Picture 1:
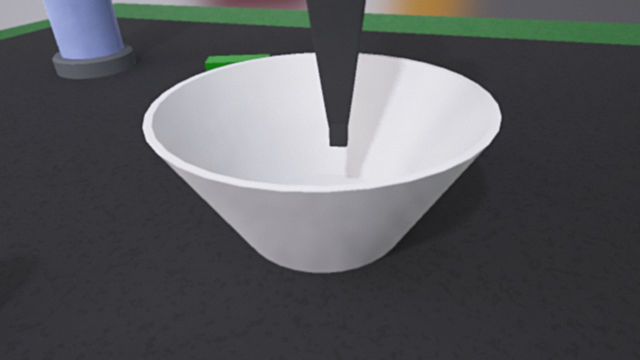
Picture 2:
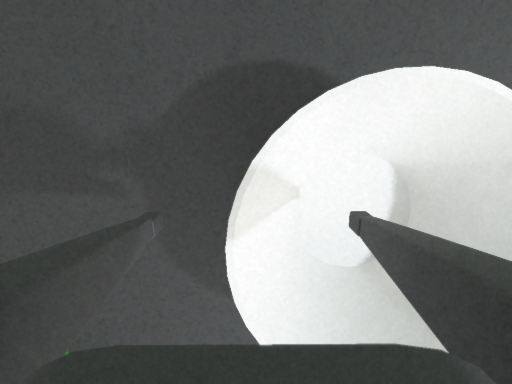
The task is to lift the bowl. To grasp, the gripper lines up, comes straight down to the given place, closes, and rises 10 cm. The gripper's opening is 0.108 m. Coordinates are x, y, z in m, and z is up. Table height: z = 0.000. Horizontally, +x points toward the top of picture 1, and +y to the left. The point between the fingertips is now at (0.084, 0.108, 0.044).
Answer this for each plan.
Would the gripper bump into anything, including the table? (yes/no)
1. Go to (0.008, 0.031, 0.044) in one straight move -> yes
